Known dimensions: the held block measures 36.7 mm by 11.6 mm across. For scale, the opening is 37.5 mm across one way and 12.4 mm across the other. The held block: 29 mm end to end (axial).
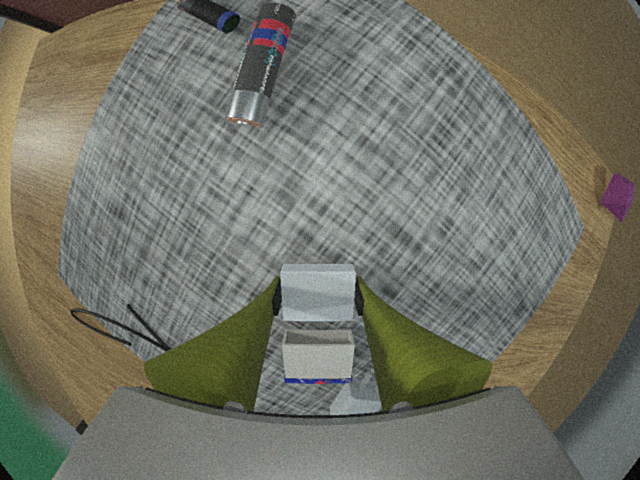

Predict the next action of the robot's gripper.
It's lined up and straight, so push it straight in.
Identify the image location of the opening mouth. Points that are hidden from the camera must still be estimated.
(318, 337)
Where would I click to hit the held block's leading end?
(318, 316)
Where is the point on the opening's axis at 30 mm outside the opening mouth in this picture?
(318, 293)
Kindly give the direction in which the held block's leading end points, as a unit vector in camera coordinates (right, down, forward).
[0.00, 0.97, 0.24]
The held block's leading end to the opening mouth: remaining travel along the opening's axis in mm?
15 mm
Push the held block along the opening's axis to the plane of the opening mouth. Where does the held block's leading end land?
(318, 337)
